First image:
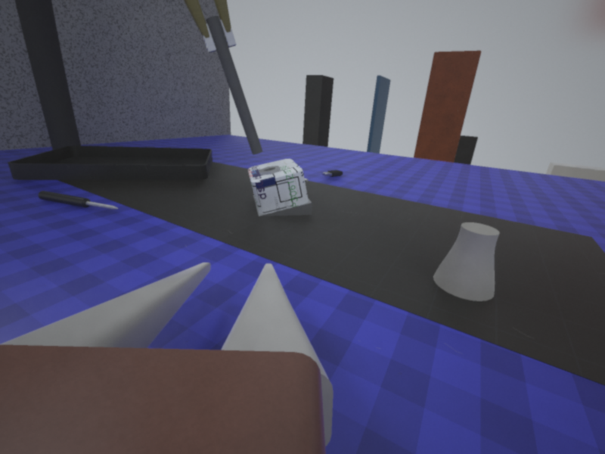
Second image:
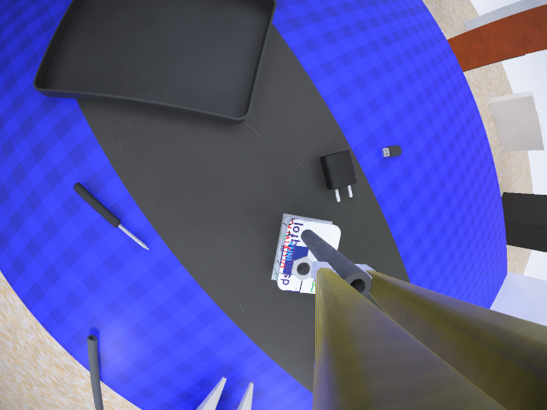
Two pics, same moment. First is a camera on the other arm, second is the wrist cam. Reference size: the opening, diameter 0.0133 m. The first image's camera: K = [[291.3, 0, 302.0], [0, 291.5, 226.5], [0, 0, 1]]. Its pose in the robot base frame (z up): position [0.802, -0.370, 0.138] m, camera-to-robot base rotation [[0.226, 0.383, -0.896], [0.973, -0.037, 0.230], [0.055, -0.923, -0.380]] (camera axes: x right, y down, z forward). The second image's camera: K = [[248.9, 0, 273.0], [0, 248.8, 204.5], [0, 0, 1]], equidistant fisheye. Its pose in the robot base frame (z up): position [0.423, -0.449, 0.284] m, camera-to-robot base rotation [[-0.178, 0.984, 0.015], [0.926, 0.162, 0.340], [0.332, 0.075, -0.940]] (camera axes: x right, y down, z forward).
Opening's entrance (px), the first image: (269, 168)
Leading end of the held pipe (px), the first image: (257, 152)
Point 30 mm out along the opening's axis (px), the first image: (262, 141)
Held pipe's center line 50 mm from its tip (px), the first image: (242, 108)
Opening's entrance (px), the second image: (303, 269)
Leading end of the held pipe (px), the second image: (307, 236)
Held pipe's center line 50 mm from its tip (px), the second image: (318, 246)
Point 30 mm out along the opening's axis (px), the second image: (311, 278)
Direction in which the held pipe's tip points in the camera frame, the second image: [-0.01, -0.03, 1.00]
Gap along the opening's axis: 13.7 mm
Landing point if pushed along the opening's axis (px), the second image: (304, 233)
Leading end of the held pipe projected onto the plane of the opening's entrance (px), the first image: (260, 164)
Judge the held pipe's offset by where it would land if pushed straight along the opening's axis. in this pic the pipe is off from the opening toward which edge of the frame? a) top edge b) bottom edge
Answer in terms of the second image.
a
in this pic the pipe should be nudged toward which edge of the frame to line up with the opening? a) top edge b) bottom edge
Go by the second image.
b
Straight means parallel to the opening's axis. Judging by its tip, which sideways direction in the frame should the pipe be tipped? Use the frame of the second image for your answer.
Left
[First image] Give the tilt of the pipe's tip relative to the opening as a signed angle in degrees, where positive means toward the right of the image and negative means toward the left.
+5.1°
